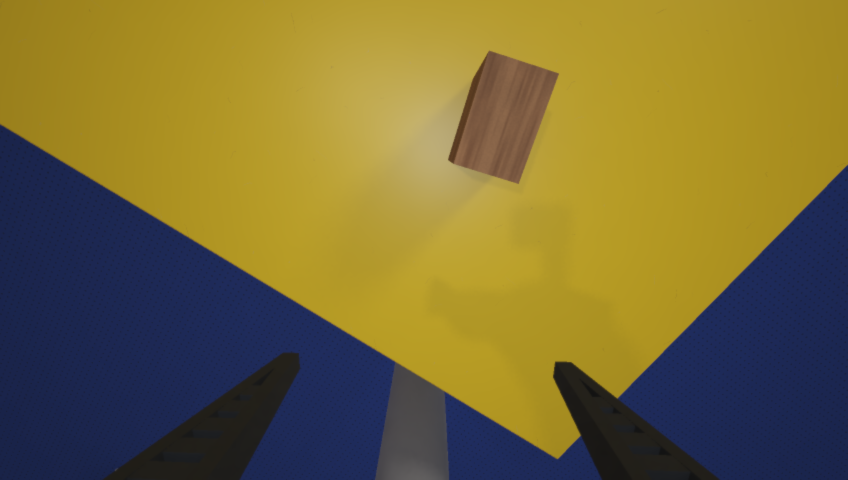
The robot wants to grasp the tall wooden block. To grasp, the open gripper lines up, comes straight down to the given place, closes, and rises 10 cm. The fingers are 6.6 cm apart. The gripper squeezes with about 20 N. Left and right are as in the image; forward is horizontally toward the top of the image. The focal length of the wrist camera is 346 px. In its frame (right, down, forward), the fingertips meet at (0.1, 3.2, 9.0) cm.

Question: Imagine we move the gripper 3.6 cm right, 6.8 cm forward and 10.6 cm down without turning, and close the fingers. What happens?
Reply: It's held firmly, and lifts cleanly.

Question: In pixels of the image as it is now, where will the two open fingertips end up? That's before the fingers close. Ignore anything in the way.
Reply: (434, 119) and (566, 122)

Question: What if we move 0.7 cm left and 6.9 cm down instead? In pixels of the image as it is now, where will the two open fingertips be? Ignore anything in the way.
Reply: (340, 270) and (486, 274)

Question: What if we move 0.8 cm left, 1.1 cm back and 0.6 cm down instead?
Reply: (281, 381) and (513, 389)
